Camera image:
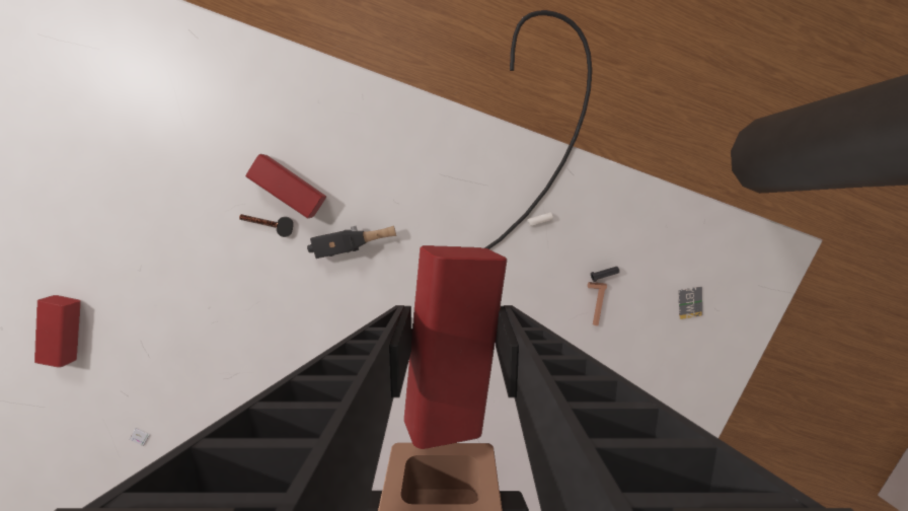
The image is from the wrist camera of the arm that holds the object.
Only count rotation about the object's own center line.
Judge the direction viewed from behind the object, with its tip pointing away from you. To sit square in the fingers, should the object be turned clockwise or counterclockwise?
Clockwise
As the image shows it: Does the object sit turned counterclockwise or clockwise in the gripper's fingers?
Counterclockwise
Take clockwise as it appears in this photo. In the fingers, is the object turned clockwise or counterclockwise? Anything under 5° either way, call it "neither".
Counterclockwise
